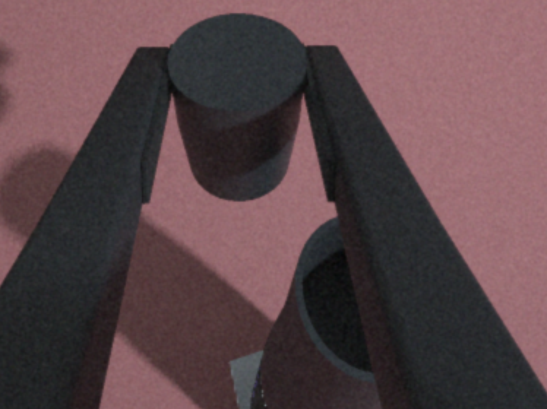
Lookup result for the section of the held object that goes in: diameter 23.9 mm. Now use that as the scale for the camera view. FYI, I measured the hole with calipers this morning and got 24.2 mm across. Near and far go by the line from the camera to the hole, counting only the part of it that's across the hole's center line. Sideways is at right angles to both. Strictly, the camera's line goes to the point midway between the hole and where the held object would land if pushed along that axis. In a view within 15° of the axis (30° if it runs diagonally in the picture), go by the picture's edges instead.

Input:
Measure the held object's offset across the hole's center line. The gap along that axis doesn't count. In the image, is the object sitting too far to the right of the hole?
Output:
No

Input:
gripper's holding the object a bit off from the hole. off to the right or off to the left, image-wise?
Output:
to the left

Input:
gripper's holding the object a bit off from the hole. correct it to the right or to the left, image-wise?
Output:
to the right

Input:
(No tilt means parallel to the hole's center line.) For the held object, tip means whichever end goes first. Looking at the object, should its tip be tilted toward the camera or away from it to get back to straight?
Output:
away

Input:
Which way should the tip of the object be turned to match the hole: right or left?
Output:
Left

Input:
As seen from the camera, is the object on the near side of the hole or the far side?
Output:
far

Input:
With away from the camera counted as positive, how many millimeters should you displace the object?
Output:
-13 mm

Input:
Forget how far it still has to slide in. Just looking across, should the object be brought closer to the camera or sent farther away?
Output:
closer
